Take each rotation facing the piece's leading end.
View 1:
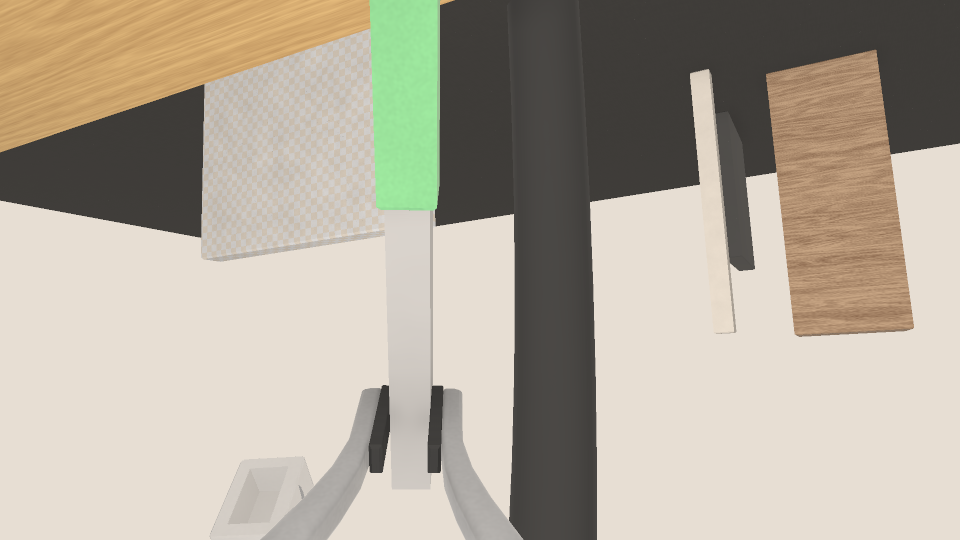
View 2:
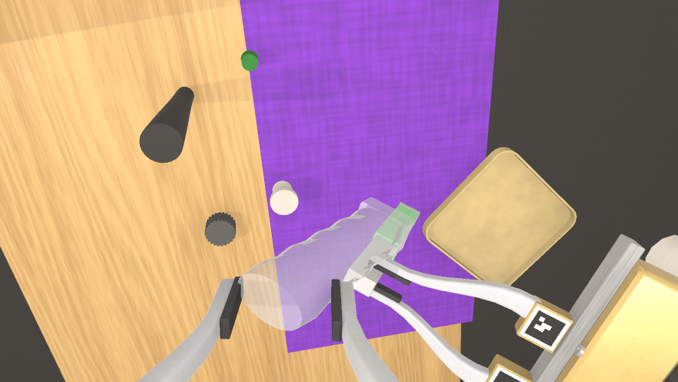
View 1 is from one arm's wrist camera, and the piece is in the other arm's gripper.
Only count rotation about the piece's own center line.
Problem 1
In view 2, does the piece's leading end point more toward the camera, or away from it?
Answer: away

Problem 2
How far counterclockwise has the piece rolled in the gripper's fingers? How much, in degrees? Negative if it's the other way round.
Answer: 17
